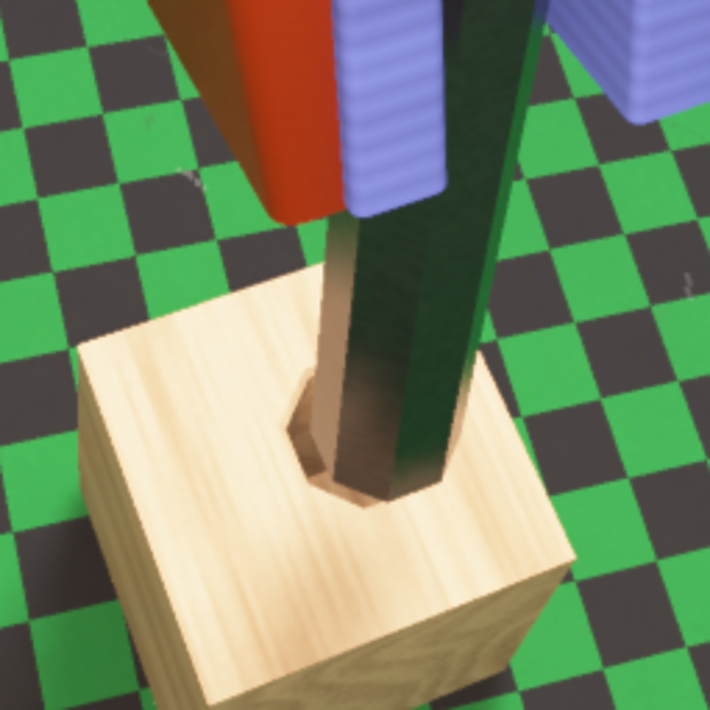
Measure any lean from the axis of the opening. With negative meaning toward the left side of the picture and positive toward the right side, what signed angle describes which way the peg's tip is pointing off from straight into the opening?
+5°
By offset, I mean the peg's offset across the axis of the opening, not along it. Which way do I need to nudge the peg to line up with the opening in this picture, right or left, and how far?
Left, 1.8 mm
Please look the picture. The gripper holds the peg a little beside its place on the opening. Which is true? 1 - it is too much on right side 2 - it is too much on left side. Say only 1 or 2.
1
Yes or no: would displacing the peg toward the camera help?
No
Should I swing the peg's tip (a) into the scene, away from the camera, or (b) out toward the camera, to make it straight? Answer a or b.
a
